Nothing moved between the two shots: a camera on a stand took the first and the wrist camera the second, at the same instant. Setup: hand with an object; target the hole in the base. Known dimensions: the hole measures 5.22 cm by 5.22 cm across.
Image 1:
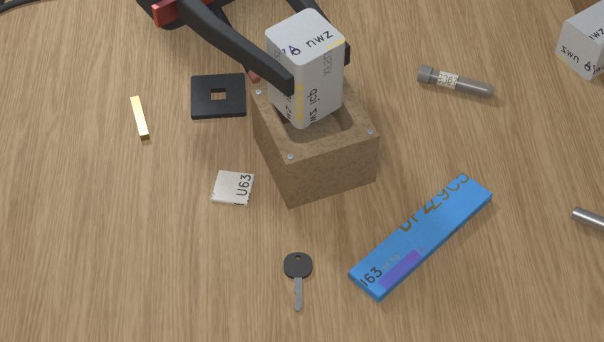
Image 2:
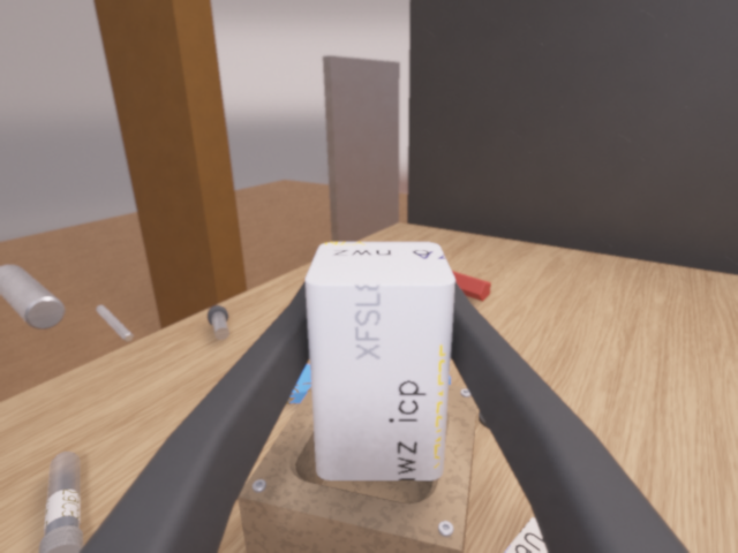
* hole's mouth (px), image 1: (313, 111)
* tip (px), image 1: (304, 100)
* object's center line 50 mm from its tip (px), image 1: (305, 55)
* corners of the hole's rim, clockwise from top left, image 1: (270, 97), (331, 80), (357, 125), (293, 144)
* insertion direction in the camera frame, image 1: [0.01, 0.62, 0.78]
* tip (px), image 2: (379, 436)
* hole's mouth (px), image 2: (374, 436)
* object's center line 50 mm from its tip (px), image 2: (379, 317)
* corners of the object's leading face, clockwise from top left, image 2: (327, 400), (431, 401), (445, 481), (313, 480)
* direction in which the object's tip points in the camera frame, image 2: [0.00, 0.95, 0.32]
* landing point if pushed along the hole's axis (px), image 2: (379, 450)
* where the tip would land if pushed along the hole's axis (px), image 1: (305, 106)
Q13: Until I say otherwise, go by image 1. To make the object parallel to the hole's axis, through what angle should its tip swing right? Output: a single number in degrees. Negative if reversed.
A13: +1
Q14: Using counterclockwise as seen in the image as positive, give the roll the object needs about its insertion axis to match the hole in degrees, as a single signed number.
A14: -15
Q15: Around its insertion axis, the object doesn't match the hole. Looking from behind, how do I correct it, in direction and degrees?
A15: Clockwise by 15°
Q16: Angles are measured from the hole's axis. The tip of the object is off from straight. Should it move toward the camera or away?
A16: toward
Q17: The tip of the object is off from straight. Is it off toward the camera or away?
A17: away
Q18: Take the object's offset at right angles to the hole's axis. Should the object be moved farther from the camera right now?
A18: No
